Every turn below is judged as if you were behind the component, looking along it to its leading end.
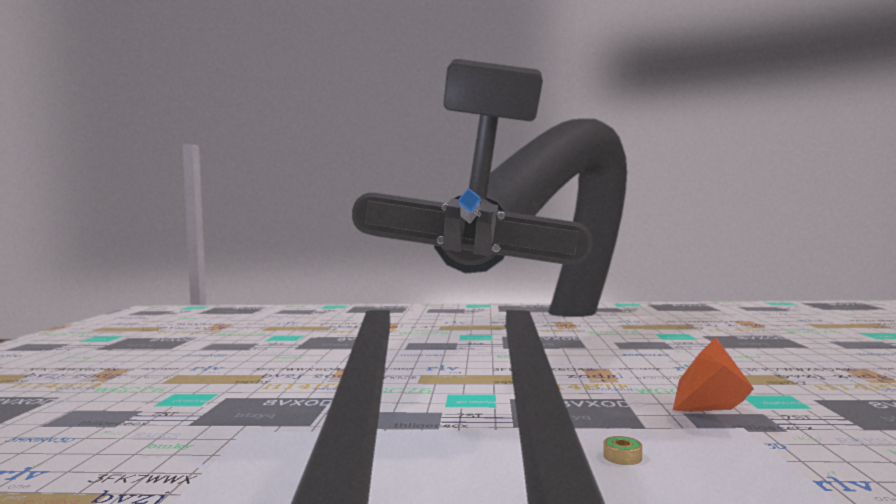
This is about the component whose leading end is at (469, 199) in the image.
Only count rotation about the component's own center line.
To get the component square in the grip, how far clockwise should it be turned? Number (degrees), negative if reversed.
30
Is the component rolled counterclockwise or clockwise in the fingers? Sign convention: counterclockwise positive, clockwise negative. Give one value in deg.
30
